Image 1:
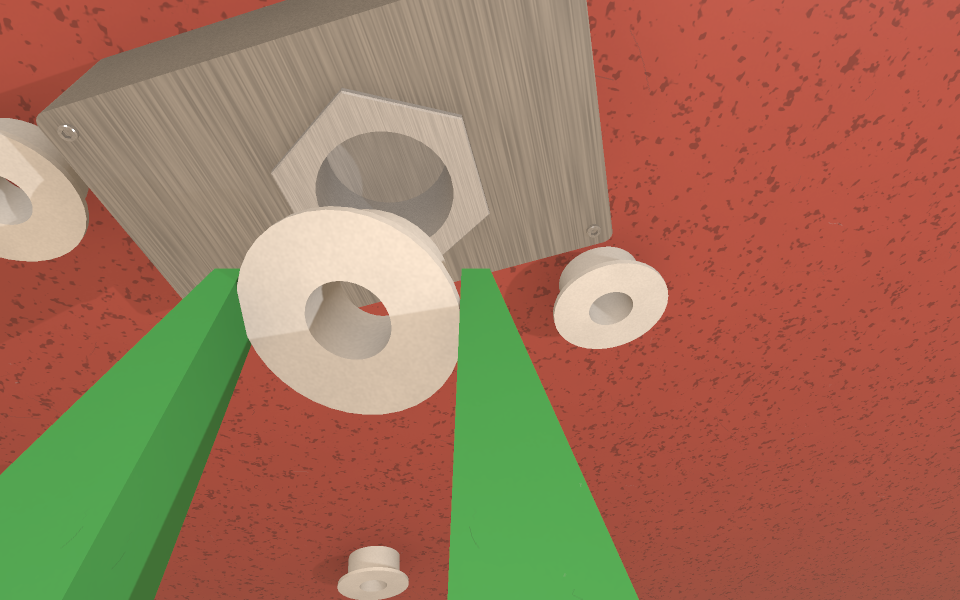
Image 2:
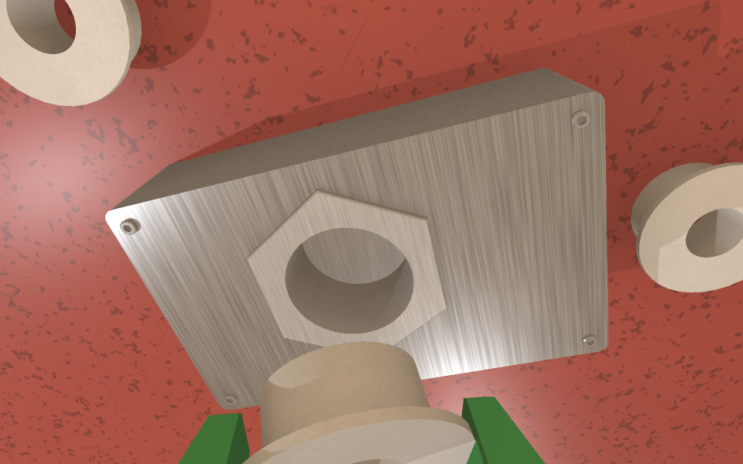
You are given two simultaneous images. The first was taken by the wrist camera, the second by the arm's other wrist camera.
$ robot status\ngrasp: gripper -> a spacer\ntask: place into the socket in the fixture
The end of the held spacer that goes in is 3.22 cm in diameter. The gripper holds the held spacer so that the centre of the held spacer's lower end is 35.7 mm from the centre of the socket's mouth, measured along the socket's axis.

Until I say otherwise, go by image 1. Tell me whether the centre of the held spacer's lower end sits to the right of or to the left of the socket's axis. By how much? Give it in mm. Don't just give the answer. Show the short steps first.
Leading end at (377, 281), socket at (385, 195)
Gap along the axis ≈ 35.7 mm
Pushed straight in, it lands at (380, 194)
Its miss has a component of 5.1 px to the left
Scale that way ≈ 3.89 px/mm
Offset = 5.1 / 3.89 = 1.3 mm
Answer: Left, 1.3 mm

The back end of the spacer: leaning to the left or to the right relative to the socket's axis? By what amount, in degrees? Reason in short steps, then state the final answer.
Leading end at (377, 281)
10 mm back along its center line: (361, 302)
If it were straight, that would be at (375, 313)
The difference has a component of 14.6 px to the left
At about 5.11 px/mm, that's 14.6 / 5.11 = 2.9 mm
Its back end leans asin(2.9 / 10) = 17° that way, so its leading end points to the right
Answer: Left, 17°

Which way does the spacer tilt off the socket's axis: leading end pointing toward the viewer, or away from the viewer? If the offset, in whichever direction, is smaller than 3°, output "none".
Away

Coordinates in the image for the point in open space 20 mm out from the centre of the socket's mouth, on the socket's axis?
(384, 240)

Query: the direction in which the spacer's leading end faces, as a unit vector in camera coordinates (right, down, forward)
[0.15, -0.46, 0.88]

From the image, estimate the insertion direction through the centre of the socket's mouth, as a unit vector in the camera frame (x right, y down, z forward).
[-0.11, -0.66, 0.74]

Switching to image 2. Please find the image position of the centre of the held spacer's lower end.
(341, 388)

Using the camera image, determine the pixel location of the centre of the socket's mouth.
(349, 284)

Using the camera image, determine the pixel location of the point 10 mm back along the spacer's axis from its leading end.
(350, 437)

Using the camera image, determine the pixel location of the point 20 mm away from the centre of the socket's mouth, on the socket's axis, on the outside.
(342, 334)

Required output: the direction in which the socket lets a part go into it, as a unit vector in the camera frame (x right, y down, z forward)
[0.04, -0.48, 0.88]

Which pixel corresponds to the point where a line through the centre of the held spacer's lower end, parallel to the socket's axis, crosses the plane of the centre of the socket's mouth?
(353, 286)

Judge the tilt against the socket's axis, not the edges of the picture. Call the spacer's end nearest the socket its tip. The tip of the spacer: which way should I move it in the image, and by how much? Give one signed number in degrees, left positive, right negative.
-17°

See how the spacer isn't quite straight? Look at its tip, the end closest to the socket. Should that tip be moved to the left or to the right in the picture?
Right
